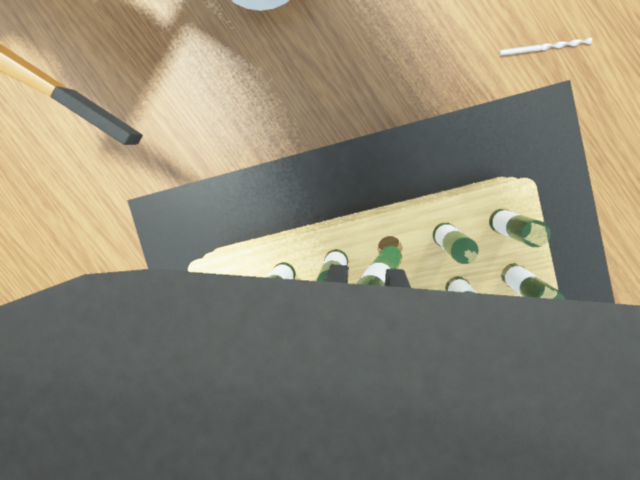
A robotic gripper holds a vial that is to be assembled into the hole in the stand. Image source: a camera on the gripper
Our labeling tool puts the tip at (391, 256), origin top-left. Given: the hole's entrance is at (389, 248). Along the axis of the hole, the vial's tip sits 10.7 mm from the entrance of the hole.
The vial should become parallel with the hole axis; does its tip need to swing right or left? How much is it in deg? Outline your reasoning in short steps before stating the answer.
Tip at (391, 256)
30 mm back along its center line: (382, 271)
If it were straight, that would be at (395, 271)
The difference has a component of 12.9 px left
At about 2.78 px/mm, that's 12.9 / 2.78 = 4.6 mm
Its back end leans asin(4.6 / 30) = 9° that way, so its tip points right
Answer: 9 deg left
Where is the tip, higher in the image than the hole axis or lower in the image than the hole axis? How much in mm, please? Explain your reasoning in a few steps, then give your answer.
Tip at (391, 256), hole at (389, 248)
Gap along the axis ≈ 10.7 mm
Pushed straight in, it lands at (389, 252)
Its miss has a component of 4.4 px down in the image
Scale that way ≈ 2.23 px/mm
Offset = 4.4 / 2.23 = 2.0 mm
Answer: 2.0 mm lower
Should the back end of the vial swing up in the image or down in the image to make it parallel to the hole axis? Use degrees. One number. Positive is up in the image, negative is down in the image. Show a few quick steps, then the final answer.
Tip at (391, 256)
30 mm back along its center line: (382, 271)
If it were straight, that would be at (395, 271)
The difference has a component of 0.5 px down in the image
At about 2.7 px/mm, that's 0.5 / 2.7 = 0.2 mm
Its back end leans asin(0.2 / 30) = 0° that way
Answer: 0
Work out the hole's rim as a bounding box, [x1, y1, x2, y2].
[377, 236, 402, 260]
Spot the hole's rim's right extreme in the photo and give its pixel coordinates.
(402, 248)
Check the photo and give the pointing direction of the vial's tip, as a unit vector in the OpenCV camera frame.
[0.25, -0.14, 0.96]
